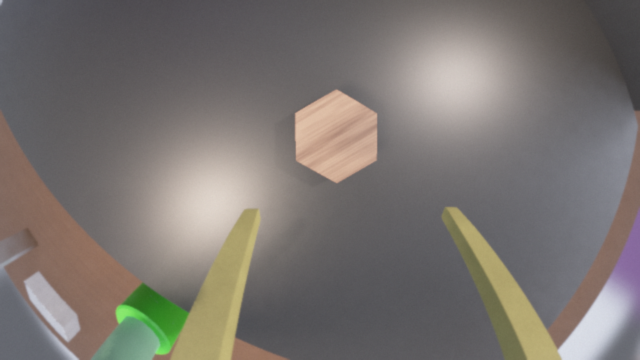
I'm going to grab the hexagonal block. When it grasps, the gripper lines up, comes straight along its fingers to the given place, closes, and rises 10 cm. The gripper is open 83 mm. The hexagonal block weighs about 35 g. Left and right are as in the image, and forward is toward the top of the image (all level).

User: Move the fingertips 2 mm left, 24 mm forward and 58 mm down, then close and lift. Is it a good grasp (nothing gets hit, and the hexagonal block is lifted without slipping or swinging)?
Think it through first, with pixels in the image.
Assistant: Open fingertips: (274, 146) and (401, 148)
Their height above the table: 32 mm
Way in: clear.
Between the pads: nothing. They close 10 mm short of it.
Answer: No.
